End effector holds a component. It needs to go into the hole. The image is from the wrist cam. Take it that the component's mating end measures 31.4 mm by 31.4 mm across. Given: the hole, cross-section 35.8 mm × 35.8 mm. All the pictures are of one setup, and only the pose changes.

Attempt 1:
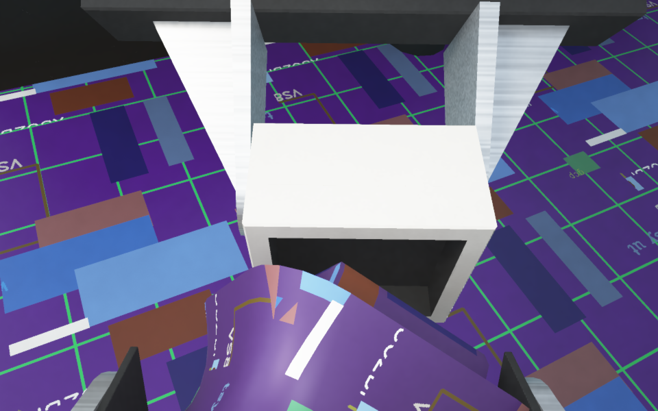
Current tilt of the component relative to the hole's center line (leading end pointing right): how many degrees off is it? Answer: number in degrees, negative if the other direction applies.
22

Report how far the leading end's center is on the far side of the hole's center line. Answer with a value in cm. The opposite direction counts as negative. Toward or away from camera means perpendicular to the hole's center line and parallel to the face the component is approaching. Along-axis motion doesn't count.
-0.66

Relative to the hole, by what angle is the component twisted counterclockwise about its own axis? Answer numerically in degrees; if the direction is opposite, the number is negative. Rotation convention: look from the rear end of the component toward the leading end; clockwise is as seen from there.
-29

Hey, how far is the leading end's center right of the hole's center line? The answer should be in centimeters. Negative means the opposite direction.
0.11

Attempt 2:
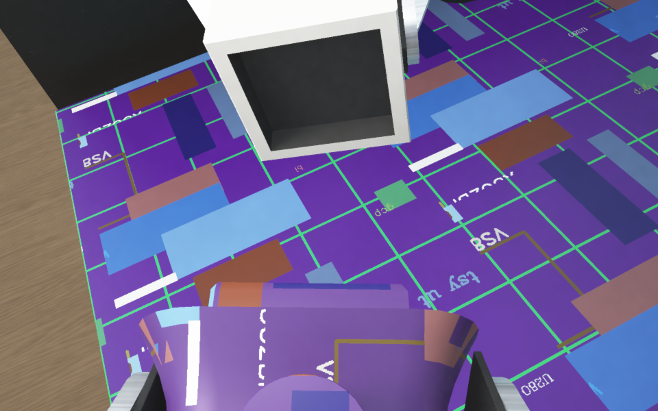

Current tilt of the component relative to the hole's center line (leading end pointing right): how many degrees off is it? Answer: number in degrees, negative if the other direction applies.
0

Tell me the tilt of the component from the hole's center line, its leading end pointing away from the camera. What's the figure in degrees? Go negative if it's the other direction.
0

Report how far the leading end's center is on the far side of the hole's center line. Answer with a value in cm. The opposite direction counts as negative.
-0.24

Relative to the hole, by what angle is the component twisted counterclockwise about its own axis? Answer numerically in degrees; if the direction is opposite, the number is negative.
-12

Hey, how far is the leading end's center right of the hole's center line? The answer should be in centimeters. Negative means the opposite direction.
-0.06

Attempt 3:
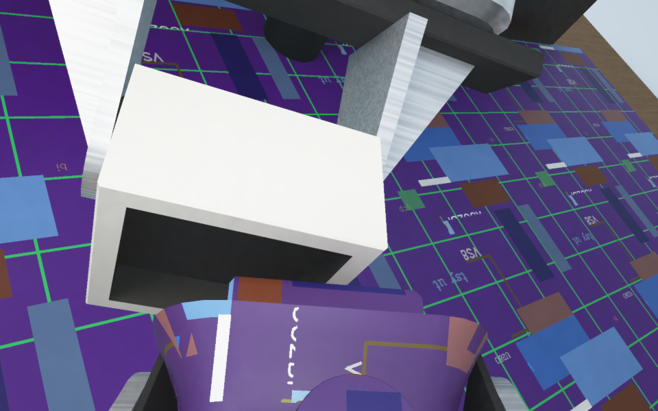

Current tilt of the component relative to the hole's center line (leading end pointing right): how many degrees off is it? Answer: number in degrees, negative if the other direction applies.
-1

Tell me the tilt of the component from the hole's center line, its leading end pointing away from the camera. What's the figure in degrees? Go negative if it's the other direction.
0

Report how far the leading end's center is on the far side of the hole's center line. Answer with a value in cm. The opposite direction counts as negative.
0.49

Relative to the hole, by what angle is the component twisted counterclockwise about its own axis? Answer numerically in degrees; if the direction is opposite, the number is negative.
12

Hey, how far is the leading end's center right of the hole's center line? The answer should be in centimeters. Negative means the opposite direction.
1.73

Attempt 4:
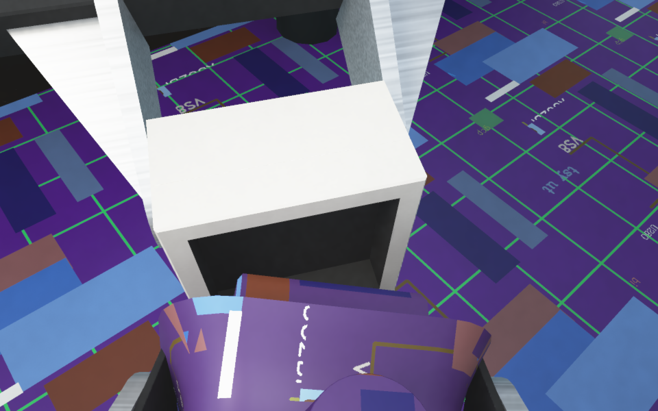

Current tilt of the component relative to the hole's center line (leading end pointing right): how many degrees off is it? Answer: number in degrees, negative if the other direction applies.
14

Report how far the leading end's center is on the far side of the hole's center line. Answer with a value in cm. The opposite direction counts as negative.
0.21

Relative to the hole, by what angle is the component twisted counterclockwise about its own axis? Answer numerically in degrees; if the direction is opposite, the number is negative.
-13

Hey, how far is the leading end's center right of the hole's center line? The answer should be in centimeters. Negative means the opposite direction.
0.05

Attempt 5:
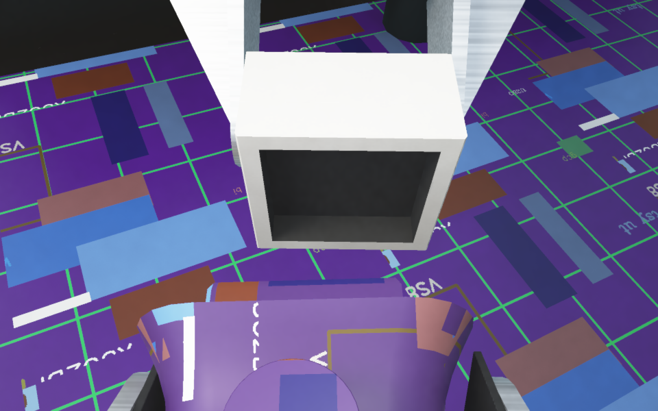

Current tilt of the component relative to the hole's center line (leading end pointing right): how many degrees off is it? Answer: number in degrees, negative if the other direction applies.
-1

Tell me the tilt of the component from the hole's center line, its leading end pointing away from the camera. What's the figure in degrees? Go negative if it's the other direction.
2

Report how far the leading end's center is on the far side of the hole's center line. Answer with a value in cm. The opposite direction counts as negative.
-0.38

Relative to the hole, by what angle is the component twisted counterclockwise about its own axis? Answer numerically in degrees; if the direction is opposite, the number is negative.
3

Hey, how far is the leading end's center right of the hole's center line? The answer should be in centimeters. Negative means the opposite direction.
-0.72

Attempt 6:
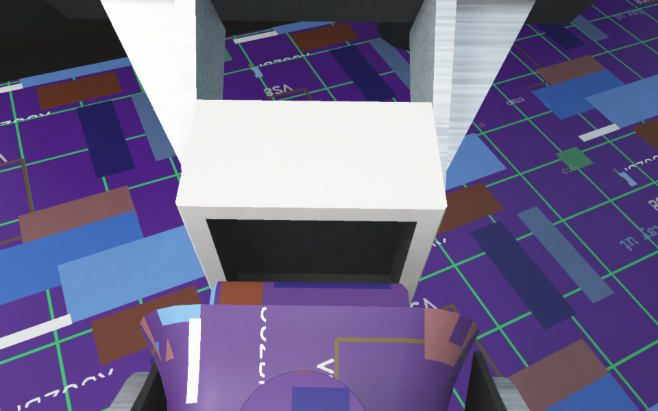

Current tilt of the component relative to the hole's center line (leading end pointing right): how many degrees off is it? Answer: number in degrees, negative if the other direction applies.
0

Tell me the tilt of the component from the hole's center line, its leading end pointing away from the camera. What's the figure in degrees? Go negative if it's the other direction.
0

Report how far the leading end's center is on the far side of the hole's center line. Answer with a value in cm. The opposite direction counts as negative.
0.00

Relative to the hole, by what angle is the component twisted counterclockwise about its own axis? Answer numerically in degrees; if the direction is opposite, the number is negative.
0

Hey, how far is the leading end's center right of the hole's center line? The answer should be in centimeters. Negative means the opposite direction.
0.00

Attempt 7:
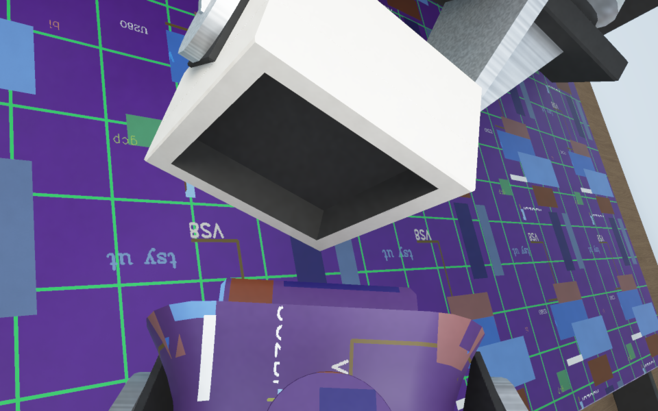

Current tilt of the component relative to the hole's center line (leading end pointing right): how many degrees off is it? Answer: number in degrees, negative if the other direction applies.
-10

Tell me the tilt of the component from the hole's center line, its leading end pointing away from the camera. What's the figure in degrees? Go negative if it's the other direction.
5

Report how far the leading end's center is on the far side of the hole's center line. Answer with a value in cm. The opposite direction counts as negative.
1.45

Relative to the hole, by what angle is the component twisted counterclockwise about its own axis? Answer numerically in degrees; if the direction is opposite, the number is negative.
32

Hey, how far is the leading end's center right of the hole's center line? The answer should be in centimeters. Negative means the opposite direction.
0.91
